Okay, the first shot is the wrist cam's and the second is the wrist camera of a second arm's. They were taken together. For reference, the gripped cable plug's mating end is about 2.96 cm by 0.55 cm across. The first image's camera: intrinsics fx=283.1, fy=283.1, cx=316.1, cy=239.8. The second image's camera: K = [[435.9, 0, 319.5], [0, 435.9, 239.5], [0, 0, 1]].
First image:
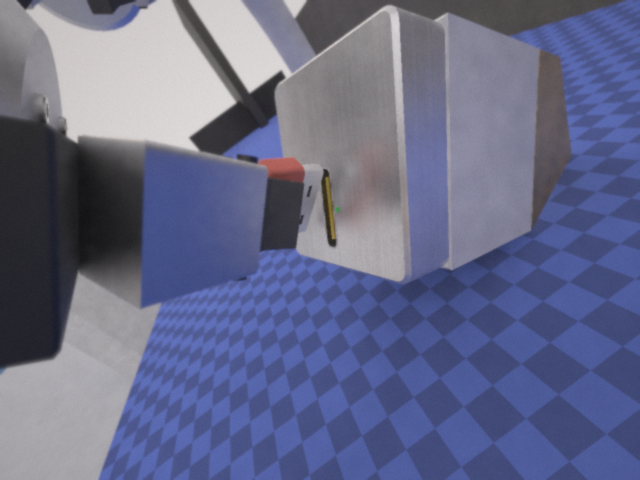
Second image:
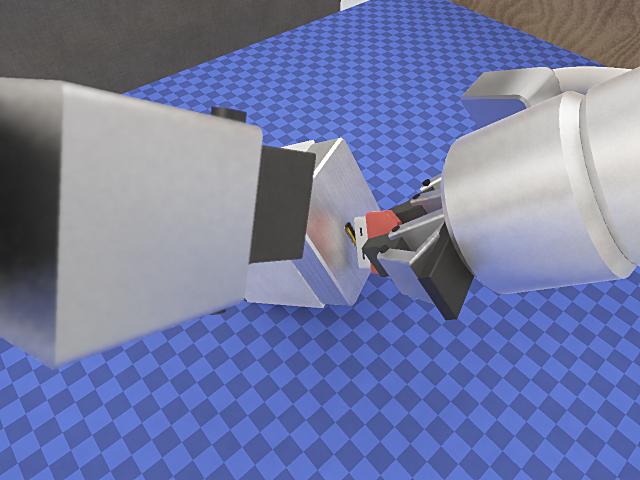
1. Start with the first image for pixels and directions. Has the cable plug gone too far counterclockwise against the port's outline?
No
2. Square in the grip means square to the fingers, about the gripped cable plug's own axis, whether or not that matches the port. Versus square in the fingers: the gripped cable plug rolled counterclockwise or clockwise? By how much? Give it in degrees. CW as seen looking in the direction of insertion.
30° clockwise
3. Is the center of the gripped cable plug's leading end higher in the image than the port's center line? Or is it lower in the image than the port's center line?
higher
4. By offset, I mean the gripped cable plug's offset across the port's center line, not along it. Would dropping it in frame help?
Yes
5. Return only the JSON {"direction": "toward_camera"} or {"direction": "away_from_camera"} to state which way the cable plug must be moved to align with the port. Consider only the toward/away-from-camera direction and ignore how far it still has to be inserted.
{"direction": "toward_camera"}
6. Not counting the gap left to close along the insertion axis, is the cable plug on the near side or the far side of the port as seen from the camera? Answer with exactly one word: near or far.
far
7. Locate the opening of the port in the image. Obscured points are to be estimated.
(328,209)
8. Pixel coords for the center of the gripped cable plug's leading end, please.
(310,200)
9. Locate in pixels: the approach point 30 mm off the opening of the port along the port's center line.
(255,223)
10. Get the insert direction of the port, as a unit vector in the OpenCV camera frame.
[0.81, -0.22, 0.55]
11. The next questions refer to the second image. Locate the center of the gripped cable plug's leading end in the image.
(358,243)
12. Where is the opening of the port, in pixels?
(357,243)
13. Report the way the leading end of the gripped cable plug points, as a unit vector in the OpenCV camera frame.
[-0.78, 0.03, 0.63]
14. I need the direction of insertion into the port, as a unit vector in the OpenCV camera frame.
[-0.78, 0.03, 0.63]
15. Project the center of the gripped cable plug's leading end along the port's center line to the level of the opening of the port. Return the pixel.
(351,243)
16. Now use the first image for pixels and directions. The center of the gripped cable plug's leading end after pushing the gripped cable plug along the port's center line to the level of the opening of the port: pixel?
(320,198)
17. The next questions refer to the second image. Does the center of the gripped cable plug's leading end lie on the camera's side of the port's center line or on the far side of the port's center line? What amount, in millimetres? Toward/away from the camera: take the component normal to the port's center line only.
6 mm to the camera's side
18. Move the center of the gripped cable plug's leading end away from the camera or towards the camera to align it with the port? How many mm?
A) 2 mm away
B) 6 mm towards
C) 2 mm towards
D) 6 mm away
D
